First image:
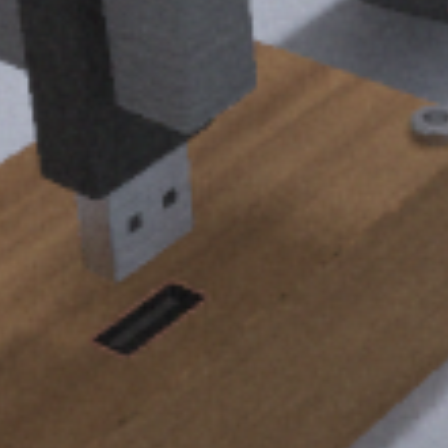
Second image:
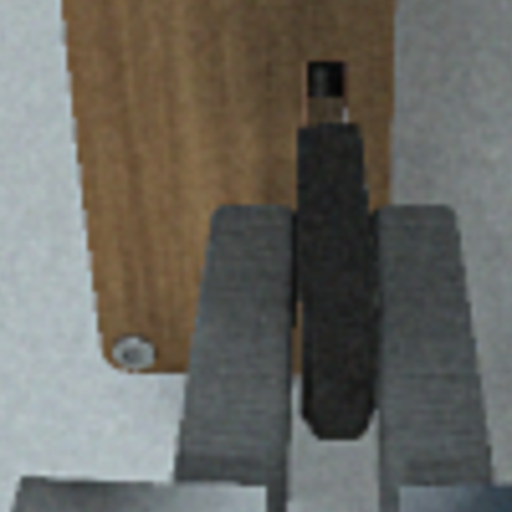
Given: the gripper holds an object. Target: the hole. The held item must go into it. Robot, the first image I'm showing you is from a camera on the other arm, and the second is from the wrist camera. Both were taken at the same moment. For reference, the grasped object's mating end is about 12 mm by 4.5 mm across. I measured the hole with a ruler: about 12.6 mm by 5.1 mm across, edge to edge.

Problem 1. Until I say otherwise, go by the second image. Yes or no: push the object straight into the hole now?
Yes. It's lined up and straight, so slide it straight in.
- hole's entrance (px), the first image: (150, 318)
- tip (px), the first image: (139, 249)
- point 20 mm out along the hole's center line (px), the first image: (129, 156)
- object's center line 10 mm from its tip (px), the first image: (131, 167)
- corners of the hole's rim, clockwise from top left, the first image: (91, 340), (171, 281), (207, 297), (127, 357)
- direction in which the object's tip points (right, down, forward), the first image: [-0.01, 0.77, 0.64]
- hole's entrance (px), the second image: (326, 102)
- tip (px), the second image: (325, 137)
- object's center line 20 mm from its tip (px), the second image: (330, 224)
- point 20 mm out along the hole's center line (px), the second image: (325, 181)
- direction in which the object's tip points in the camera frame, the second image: [-0.01, -0.41, 0.91]
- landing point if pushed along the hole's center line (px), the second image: (326, 103)
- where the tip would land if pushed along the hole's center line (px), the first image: (148, 319)
